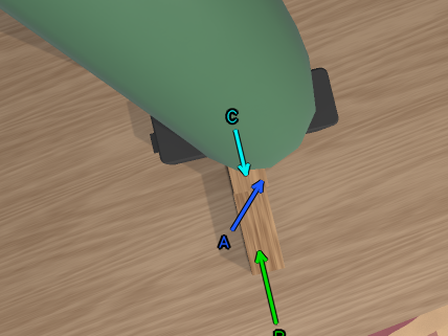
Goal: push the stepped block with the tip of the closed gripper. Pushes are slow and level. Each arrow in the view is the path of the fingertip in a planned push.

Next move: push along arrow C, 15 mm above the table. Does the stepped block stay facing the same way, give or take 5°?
Yes.
